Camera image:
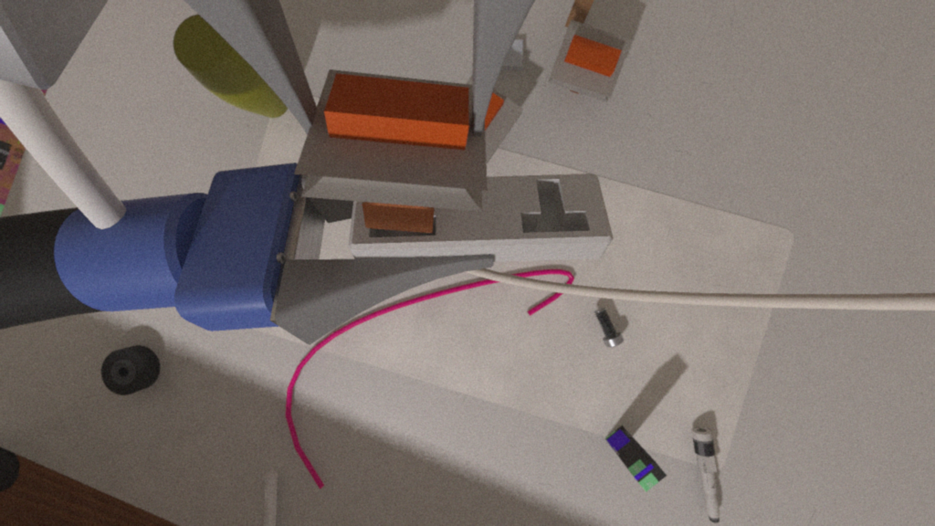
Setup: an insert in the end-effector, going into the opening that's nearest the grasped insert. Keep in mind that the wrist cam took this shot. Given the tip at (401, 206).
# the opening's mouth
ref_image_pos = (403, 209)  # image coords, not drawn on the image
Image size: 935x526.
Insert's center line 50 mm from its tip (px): (400, 103)
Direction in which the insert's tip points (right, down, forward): [-0.11, 0.54, 0.83]
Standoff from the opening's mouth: 4.7 mm
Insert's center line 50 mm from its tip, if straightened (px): (380, 112)
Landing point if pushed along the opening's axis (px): (403, 213)

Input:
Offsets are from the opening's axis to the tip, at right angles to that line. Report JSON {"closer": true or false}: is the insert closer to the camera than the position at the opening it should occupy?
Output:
{"closer": true}

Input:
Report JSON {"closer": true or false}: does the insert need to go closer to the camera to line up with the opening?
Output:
{"closer": false}

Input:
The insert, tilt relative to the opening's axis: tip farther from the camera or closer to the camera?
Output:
Closer

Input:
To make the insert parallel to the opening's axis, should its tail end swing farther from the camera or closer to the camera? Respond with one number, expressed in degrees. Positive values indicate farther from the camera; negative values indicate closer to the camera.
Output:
-3.4

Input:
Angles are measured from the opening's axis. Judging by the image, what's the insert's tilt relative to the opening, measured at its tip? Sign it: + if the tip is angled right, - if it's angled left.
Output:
-8.1°

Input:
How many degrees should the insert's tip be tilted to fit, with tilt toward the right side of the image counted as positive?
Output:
8.1°
